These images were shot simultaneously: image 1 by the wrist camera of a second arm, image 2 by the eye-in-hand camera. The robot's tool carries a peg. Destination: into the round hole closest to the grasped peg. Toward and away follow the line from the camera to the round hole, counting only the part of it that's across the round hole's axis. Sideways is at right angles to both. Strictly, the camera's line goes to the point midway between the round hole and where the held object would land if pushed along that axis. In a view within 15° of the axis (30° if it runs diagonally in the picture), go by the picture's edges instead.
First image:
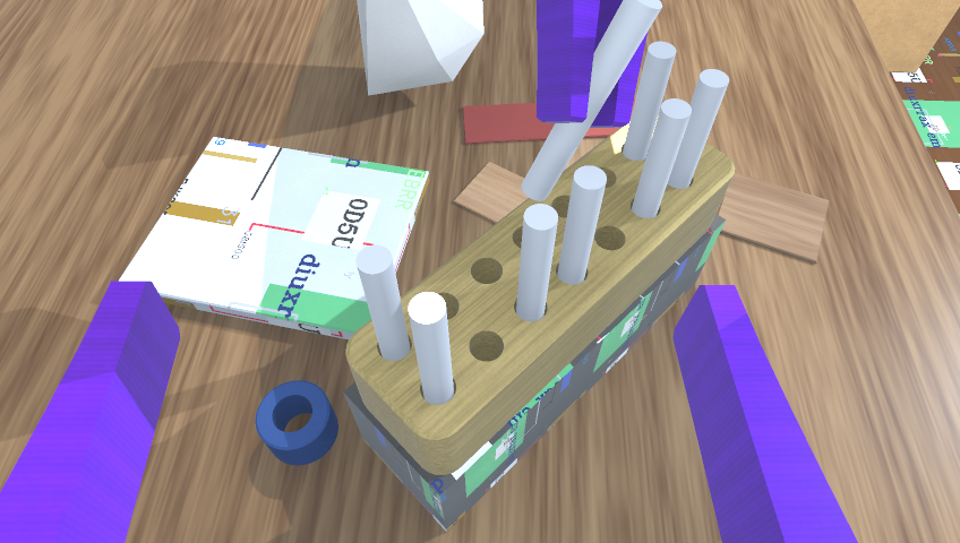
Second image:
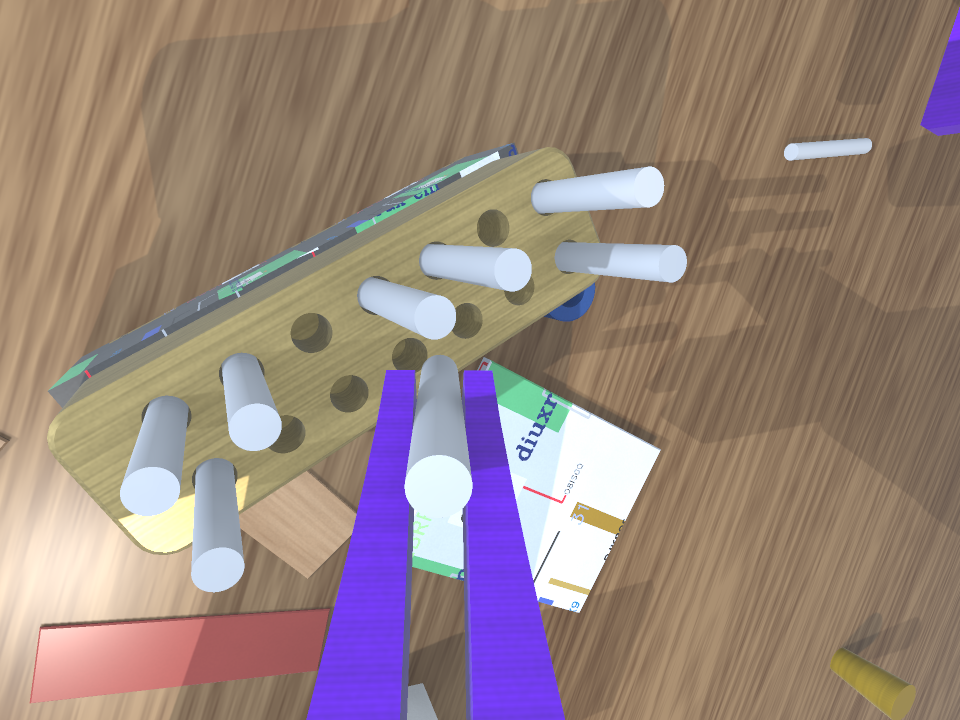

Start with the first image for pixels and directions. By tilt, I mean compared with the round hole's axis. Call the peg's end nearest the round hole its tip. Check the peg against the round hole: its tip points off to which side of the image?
Left
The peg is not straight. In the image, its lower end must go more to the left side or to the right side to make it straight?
right
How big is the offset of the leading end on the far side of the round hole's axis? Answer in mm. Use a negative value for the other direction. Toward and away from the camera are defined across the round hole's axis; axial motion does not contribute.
-0.4
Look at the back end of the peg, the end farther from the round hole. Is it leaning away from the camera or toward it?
Away
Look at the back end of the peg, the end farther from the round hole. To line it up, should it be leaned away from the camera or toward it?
Toward it
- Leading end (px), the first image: (534, 190)
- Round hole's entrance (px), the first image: (527, 237)
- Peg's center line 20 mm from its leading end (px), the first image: (572, 125)
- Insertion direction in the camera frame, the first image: [0.00, 0.57, 0.82]
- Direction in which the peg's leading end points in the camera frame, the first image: [-0.35, 0.62, 0.71]
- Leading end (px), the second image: (439, 372)
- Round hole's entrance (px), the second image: (410, 356)
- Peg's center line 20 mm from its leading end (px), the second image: (439, 402)
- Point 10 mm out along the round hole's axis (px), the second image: (425, 365)
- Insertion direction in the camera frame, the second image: [-0.43, -0.20, 0.88]
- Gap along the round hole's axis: 18.6 mm
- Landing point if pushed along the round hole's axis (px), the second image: (408, 353)
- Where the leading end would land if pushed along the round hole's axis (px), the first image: (529, 238)
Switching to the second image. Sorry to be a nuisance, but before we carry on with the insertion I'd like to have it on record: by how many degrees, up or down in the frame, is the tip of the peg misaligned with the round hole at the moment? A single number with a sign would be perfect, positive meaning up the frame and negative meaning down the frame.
+12°
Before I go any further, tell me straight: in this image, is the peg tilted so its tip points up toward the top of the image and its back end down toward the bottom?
Yes
